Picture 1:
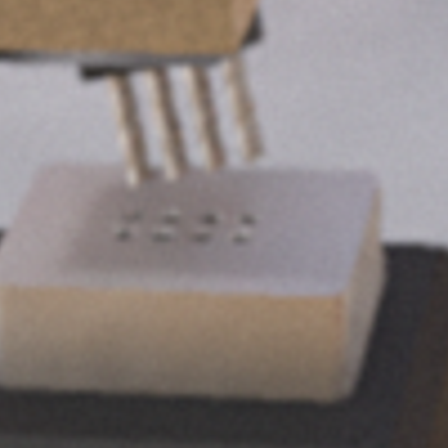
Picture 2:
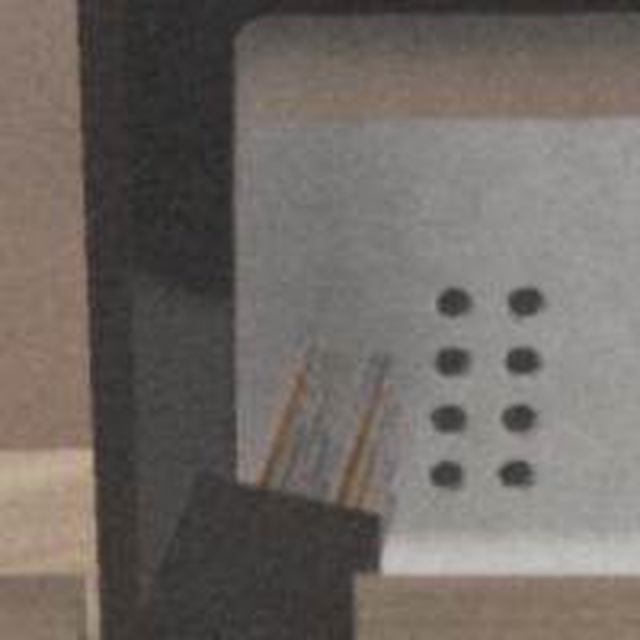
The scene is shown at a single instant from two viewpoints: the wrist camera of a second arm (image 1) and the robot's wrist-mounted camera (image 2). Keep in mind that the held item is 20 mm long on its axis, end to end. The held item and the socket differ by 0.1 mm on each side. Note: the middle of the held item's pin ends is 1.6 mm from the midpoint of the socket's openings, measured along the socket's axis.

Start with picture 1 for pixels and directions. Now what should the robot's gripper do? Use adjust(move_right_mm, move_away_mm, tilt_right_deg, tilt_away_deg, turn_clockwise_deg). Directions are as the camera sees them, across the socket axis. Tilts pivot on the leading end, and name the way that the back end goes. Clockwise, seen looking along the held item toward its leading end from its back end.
adjust(-1.0, -4.8, 9, -20, 0)
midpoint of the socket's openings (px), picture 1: (186, 226)
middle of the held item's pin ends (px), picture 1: (198, 171)
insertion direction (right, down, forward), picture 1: [0.06, 0.91, 0.41]
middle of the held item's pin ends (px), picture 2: (351, 423)
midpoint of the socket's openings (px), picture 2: (485, 393)
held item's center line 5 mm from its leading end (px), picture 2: (312, 538)
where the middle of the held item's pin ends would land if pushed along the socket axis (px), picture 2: (348, 394)
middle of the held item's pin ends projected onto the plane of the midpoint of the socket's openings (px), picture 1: (199, 192)
